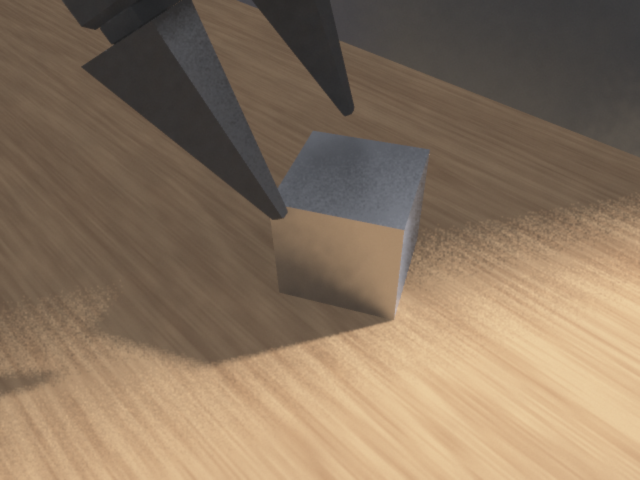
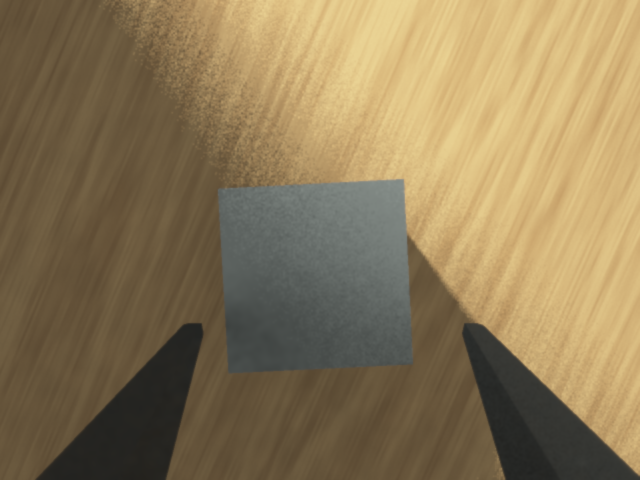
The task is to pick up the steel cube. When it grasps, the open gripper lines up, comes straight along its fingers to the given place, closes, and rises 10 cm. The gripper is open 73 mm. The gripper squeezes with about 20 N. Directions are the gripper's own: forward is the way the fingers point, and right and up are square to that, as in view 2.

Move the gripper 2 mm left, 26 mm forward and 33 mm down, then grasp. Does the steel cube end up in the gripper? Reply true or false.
false

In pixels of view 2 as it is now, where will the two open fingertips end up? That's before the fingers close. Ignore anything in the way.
(229, 343) and (423, 343)
